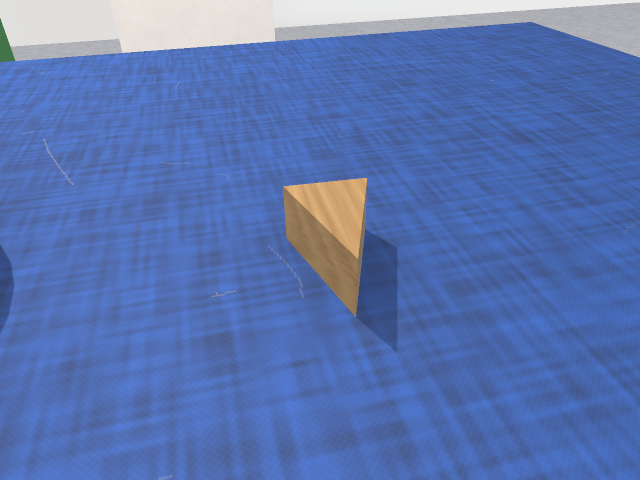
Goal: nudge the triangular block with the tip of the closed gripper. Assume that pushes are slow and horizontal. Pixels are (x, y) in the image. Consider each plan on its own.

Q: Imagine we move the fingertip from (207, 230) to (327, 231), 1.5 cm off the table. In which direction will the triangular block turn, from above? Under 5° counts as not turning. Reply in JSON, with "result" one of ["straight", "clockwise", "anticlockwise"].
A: {"result": "anticlockwise"}

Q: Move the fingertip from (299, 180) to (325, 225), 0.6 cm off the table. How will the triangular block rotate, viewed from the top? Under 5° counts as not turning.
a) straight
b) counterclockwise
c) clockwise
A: a

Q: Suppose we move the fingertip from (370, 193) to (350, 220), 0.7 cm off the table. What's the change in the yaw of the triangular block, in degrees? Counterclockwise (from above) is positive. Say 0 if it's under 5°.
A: -7

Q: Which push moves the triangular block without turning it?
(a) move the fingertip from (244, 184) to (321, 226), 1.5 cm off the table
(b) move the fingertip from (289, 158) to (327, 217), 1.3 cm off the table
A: (b)
